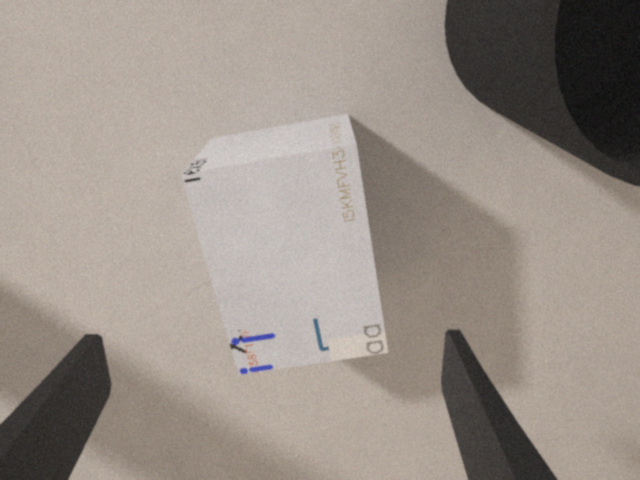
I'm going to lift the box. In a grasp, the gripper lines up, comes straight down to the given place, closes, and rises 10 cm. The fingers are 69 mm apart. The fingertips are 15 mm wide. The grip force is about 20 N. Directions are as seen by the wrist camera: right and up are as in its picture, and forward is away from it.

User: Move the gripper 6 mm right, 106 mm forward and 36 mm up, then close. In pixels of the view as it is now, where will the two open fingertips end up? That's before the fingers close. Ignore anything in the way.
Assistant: (225, 213) and (396, 210)

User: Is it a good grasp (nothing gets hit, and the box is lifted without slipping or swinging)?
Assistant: No.

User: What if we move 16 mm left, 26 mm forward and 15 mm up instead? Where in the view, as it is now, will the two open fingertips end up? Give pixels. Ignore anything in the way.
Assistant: (83, 278) and (355, 274)

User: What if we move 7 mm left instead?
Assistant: (70, 360) and (406, 356)

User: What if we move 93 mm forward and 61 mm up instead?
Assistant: (204, 143) and (386, 141)
